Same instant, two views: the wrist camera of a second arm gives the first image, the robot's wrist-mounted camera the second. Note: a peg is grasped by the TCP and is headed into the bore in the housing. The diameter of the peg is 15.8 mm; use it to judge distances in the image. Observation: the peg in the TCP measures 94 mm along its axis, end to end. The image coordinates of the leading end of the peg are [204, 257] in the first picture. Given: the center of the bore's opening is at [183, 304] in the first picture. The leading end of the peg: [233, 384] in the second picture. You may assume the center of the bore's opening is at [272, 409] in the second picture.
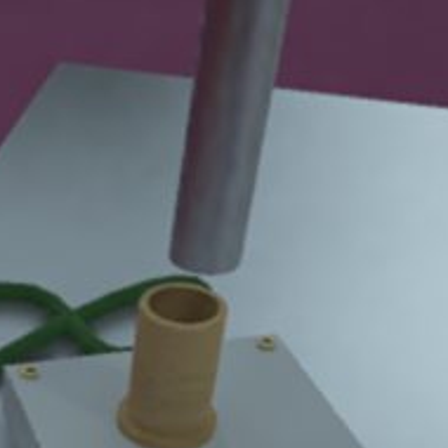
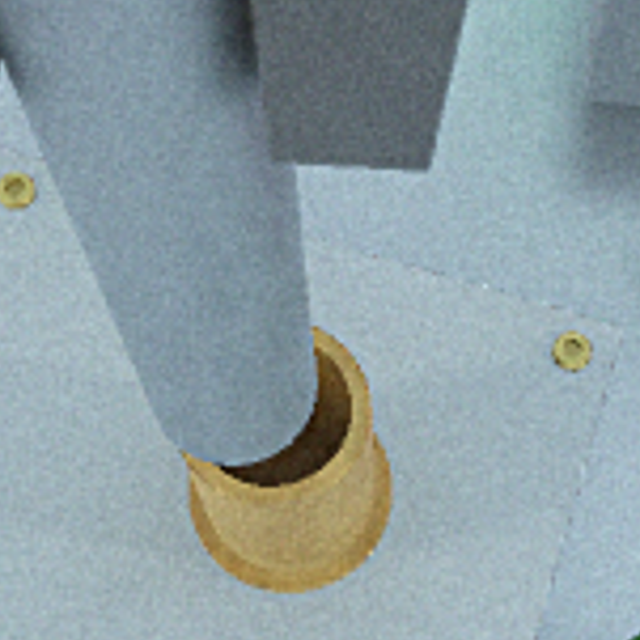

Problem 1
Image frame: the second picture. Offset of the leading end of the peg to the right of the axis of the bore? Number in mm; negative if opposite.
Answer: -3.1
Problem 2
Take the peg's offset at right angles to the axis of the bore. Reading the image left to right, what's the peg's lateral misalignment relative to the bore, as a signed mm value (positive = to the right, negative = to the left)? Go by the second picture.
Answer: -3.1 mm
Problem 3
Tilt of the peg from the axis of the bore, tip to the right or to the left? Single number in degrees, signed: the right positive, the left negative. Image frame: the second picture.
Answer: 0
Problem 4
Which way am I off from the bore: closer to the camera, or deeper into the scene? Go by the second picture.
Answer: Closer to the camera.
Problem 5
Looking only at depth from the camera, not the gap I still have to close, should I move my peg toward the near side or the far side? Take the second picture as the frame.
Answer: Toward the far side.
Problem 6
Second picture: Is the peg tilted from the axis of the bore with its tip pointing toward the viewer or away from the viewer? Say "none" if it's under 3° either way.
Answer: none
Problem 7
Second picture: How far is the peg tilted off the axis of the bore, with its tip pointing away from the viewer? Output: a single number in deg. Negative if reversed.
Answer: 1
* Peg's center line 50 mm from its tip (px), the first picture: [243, 20]
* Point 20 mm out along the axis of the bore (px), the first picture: [195, 223]
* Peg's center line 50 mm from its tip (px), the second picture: [174, 156]
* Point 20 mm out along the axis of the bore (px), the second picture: [256, 342]
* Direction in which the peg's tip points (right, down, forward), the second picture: [-0.04, 0.30, 0.95]
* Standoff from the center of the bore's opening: 12.7 mm
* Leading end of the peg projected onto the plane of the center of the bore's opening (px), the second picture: [244, 424]
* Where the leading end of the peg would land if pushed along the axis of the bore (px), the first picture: [196, 308]
